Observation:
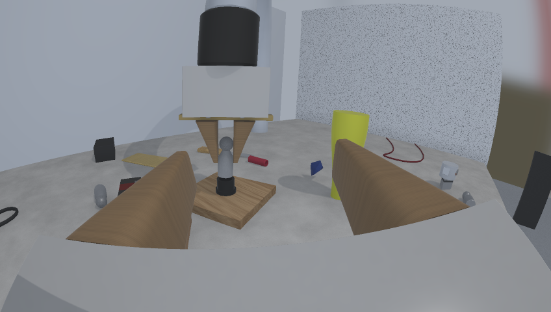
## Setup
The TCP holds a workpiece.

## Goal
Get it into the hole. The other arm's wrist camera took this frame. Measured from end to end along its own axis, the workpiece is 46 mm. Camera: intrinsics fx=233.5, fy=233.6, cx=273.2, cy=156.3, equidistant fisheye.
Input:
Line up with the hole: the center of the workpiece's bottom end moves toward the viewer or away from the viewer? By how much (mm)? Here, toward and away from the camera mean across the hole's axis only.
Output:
Unclear from this view: probably between 4 mm away and 18 mm away. A closer look or another angle would help.
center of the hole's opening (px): (225, 178)
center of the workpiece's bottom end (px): (225, 175)
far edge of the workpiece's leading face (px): (225, 172)
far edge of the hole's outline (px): (225, 175)
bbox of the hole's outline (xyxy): [218, 175, 232, 181]
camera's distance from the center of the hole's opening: 28.9 cm
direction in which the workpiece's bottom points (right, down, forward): [-0.10, 0.95, 0.29]
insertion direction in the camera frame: [-0.05, 0.95, 0.30]
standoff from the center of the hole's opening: 9 mm
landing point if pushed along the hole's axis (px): (225, 182)
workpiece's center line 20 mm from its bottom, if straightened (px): (224, 159)
